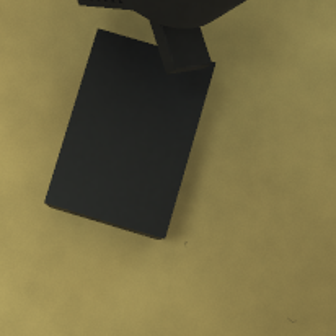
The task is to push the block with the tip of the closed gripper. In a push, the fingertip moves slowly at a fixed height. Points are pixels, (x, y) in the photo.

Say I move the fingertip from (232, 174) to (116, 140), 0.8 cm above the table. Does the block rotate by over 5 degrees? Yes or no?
No
